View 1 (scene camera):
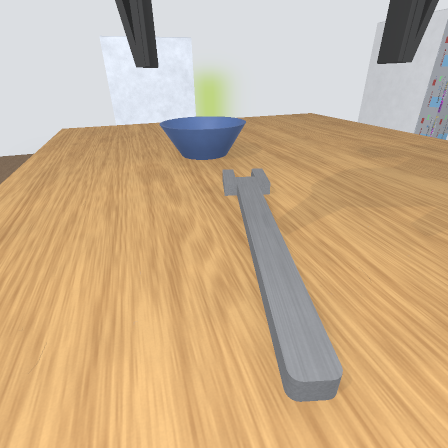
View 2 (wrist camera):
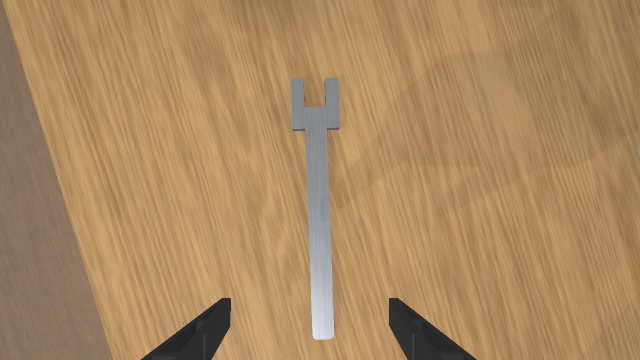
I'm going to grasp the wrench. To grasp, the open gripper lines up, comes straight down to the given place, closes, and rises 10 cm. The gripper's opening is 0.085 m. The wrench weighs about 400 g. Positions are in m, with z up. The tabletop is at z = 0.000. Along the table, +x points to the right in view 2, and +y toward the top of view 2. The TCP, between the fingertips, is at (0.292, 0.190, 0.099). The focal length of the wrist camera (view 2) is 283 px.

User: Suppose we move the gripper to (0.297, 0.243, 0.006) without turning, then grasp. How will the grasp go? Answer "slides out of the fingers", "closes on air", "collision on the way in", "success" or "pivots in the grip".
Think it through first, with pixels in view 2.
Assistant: Open fingertips: (268, 200) and (366, 201)
Their height above the table: 0.006 m
Way in: clear.
The fingers overlap it by 0.005 m from their tips.
Width at the pads: 0.018 m
Once gripped, the pads press on it head-on.
Weight: about 400 g
Center of mass: (318, 196), 0.005 m horizontally from the middle of where it's gripped
The pads can hold that.
Answer: success
